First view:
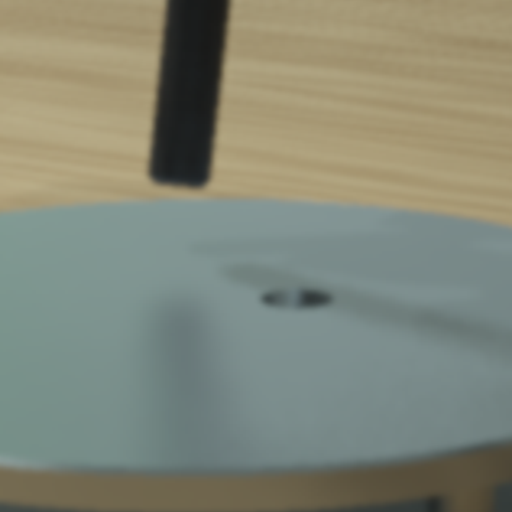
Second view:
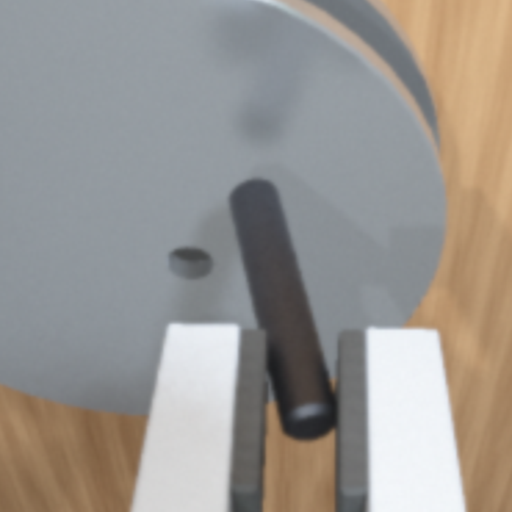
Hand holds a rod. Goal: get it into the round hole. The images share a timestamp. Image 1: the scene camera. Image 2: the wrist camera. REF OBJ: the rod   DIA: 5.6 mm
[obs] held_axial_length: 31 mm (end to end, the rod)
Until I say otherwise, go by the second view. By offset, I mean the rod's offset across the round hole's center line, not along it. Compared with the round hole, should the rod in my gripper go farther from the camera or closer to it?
It should go farther from the camera.
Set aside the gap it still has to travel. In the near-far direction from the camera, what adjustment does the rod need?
Move it farther from the camera.
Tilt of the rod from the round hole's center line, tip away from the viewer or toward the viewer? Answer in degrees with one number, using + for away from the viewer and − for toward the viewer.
2
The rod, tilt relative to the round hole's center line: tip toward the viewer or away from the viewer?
away
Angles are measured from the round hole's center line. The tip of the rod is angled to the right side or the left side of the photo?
It is angled to the left side.
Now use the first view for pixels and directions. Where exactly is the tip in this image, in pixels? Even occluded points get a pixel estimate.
(178, 186)
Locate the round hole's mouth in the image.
(297, 298)
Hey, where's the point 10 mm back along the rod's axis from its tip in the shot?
(191, 67)
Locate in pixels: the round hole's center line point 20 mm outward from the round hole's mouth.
(300, 49)
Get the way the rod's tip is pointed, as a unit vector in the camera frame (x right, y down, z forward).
[-0.10, 0.98, 0.18]
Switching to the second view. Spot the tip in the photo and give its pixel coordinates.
(252, 194)
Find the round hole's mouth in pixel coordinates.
(189, 263)
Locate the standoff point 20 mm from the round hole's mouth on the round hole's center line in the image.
(175, 394)
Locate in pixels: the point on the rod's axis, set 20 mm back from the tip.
(288, 333)
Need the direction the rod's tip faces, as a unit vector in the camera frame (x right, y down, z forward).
[-0.20, -0.81, 0.56]
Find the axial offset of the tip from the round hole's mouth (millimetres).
5.4
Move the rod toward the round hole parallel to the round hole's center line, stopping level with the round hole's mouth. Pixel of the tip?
(255, 161)
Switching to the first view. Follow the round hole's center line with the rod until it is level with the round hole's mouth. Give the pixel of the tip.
(178, 248)
